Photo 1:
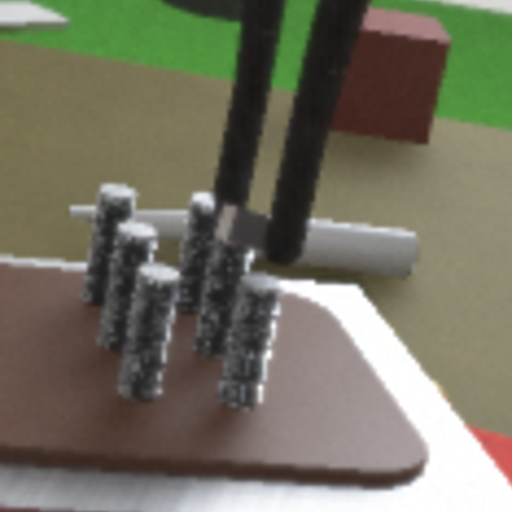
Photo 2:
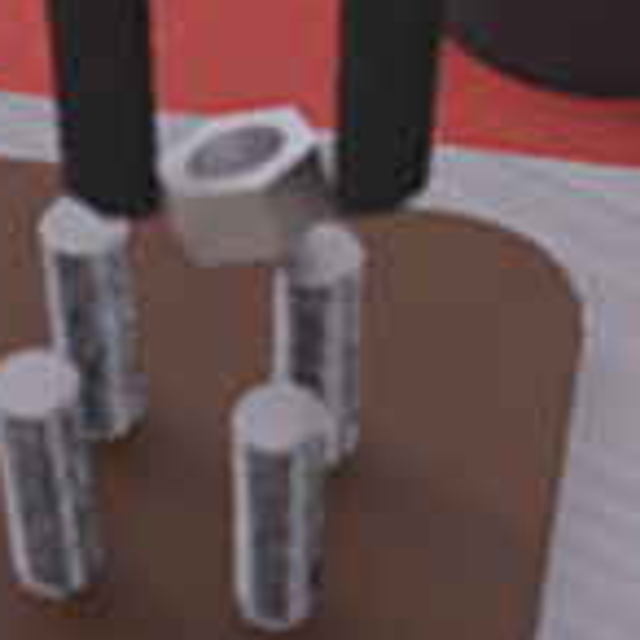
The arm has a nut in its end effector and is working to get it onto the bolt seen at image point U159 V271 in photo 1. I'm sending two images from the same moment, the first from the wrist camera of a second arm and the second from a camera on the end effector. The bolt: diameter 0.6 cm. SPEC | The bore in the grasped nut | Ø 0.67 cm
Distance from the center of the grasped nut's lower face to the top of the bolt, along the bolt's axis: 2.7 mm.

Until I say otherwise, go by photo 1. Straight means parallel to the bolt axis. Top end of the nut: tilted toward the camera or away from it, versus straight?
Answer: Away
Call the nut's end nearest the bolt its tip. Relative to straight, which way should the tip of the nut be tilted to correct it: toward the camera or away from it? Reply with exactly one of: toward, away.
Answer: away
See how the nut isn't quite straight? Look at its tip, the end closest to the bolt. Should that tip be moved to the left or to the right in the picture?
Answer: Right
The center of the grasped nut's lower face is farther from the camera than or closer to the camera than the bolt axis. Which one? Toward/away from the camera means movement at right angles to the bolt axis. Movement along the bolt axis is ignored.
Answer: Farther
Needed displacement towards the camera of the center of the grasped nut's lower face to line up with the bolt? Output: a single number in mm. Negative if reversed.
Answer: 7.9
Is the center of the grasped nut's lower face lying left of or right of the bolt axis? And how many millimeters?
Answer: Right, 11.8 mm
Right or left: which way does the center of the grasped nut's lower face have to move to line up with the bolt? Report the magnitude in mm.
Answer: Left, 11.8 mm
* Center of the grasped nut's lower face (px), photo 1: [251, 250]
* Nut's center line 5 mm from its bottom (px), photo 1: [262, 215]
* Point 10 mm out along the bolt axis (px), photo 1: [172, 202]
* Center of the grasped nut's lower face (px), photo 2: [255, 223]
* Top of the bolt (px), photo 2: [280, 415]
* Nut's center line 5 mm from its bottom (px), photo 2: [235, 153]
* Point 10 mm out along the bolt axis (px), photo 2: [281, 299]
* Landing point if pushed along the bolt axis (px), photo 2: [255, 255]
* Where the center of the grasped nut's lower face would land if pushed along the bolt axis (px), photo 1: [248, 268]
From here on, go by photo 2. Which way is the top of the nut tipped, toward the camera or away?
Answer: away
